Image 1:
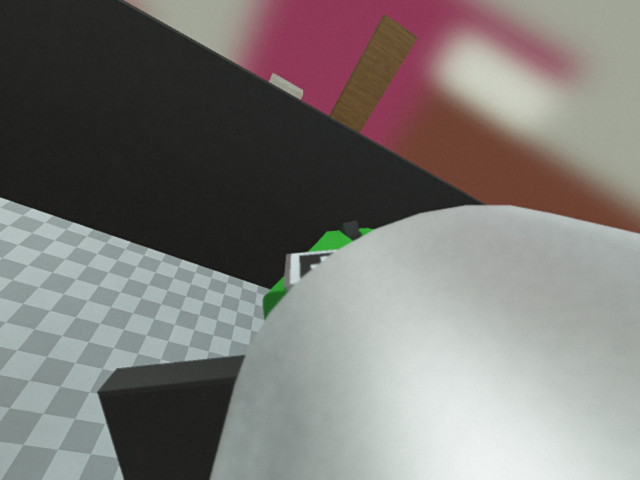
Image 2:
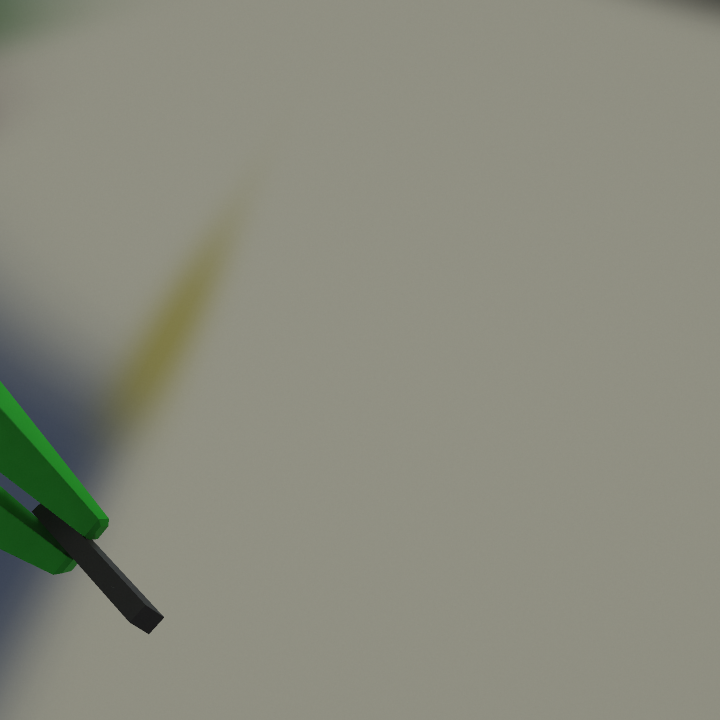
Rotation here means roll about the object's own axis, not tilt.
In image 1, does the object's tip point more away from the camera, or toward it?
away
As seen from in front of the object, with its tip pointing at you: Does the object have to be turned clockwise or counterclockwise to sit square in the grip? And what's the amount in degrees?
counterclockwise, 7 degrees
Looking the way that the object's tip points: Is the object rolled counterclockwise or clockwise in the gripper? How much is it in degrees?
counterclockwise, 7 degrees
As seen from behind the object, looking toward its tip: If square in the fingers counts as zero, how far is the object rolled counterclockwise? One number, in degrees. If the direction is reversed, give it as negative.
+7
